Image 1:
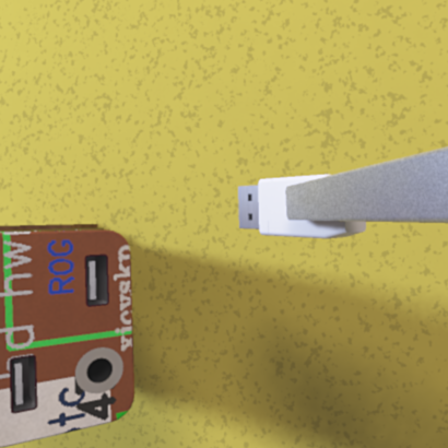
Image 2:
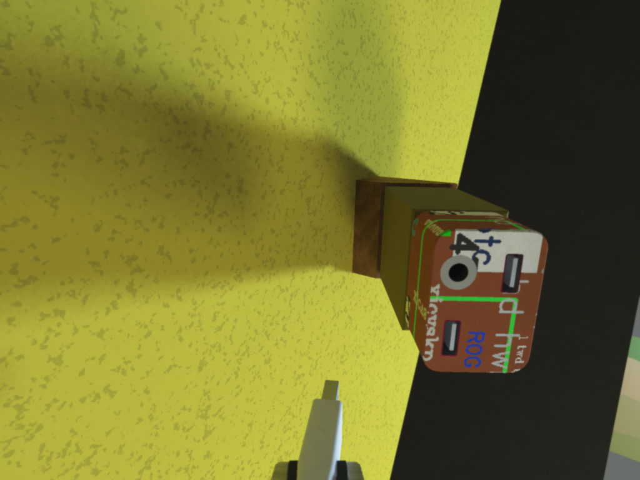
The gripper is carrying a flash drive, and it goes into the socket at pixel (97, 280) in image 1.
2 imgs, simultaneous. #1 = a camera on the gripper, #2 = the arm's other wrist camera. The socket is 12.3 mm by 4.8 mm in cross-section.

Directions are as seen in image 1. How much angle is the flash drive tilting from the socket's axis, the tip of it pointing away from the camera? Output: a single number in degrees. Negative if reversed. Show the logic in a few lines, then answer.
If it were straight, the flash drive would be seen about 28° from end-on
It's seen about 35° from end-on
Its back end leans 35 - 28 = 7° away from the camera, so its tip points towards the camera
Answer: -7

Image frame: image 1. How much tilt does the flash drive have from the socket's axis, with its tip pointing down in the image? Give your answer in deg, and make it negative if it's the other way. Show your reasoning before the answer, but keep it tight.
Tip at [244, 207]
10 mm back along its center line: [266, 207]
If it were straight, that would be at [262, 205]
The difference has a component of 0.9 px down in the image
At about 3.69 px/mm, that's 0.9 / 3.69 = 0.2 mm
Its back end leans asin(0.2 / 10) = 1° that way, so its tip points up in the image
Answer: -1

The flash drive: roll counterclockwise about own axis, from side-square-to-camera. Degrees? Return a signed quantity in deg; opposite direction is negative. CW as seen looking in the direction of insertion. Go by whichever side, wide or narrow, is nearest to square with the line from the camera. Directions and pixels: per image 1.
+1

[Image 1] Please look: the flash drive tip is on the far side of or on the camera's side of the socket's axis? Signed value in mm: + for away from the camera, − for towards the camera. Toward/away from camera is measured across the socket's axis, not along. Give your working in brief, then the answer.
Image 1: tip at [244, 207], socket at [97, 280]
Image 2: tip at [331, 396], socket at [450, 338]
Let g be the gap along the axis, d the offset away from image 1's camera, and s the offset downward in image 1
s ≈ -21.2 mm
In image 1 it looks 29.1 mm out along the axis: 0.23 g + 0.92 d + 0.32 s = 29.1
In image 2 it looks -2.3 mm out along the axis: 0.54 g - 0.53 d - 0.65 s = -2.3
Solving: g = 6.8 mm, d = 37.3 mm
Answer: +37.3

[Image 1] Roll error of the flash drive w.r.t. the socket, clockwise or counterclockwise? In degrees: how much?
Counterclockwise, 1°
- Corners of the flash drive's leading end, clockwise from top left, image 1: [237, 186], [250, 186], [251, 227], [238, 228]
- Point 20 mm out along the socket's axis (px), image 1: [118, 287]
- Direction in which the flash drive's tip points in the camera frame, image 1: [-0.68, -0.03, 0.73]
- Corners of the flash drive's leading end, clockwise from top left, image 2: [325, 379], [339, 380], [338, 413], [324, 412]
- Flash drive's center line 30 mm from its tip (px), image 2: [319, 466]
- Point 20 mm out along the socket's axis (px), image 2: [472, 373]
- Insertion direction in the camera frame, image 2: [0.00, -0.26, 0.97]
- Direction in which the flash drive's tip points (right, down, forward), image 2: [0.13, -0.22, 0.97]
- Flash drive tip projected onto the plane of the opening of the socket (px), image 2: [331, 384]
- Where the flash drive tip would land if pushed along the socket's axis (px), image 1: [234, 208]

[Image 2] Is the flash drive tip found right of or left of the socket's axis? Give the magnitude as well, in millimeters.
Left, 42.7 mm

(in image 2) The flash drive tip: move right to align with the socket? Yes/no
Yes
